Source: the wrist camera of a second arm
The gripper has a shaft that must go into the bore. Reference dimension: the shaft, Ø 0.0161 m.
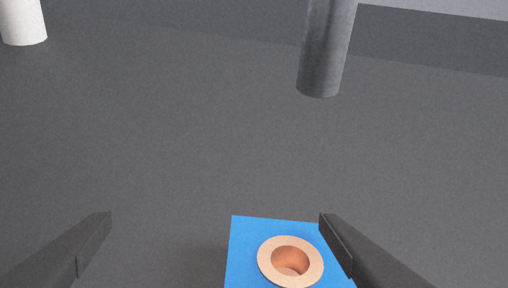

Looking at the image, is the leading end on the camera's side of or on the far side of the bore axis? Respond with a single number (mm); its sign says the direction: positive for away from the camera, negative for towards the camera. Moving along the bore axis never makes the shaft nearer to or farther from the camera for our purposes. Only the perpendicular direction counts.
+29
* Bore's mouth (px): (290, 260)
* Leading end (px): (316, 90)
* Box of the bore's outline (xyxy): [270, 245, 309, 276]
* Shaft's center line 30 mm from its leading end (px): (331, 8)
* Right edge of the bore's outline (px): (309, 265)
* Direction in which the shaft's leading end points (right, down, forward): [-0.05, 0.81, 0.58]
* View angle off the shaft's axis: 66°
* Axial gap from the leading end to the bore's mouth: 65 mm
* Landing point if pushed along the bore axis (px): (291, 212)
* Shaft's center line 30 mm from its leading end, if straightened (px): (332, 9)
